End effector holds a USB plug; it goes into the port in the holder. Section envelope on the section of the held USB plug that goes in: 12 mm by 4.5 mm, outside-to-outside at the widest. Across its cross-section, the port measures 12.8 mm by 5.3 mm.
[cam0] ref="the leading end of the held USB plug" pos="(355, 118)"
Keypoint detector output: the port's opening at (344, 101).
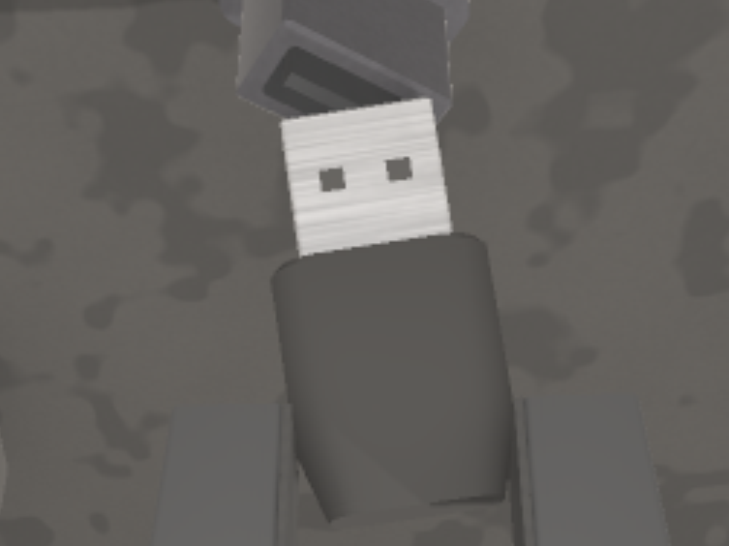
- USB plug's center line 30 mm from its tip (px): (411, 481)
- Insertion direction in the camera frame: [0.04, -0.79, 0.61]
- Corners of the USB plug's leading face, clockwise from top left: (279, 118), (430, 94), (427, 118), (282, 141)
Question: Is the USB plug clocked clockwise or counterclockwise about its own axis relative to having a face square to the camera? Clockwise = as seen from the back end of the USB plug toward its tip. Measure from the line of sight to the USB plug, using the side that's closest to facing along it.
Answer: Clockwise
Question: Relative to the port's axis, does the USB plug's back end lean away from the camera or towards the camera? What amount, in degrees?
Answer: Away, 28°
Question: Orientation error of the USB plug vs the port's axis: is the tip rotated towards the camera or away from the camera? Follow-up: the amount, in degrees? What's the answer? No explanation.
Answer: Towards, 28°
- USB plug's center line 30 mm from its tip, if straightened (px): (356, 394)
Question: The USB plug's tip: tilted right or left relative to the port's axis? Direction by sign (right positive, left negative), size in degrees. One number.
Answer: -8
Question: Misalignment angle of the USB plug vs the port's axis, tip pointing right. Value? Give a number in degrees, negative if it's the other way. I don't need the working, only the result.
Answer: -8
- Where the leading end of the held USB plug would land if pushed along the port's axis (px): (354, 104)
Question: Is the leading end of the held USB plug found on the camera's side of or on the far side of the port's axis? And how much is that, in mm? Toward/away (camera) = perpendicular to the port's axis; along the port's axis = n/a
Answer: Far side, 0.3 mm
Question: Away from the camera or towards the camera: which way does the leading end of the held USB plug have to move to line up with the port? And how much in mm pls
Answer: Towards, 0.3 mm
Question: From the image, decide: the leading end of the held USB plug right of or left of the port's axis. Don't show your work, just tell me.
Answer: Right
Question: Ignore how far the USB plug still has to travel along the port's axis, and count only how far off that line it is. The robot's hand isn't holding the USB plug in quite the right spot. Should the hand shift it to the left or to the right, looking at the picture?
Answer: It should shift it to the left.
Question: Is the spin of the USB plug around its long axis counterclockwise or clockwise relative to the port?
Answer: Counterclockwise
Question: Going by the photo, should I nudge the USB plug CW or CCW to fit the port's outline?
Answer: Nudge it 34° CW.
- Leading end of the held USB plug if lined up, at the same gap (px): (344, 115)
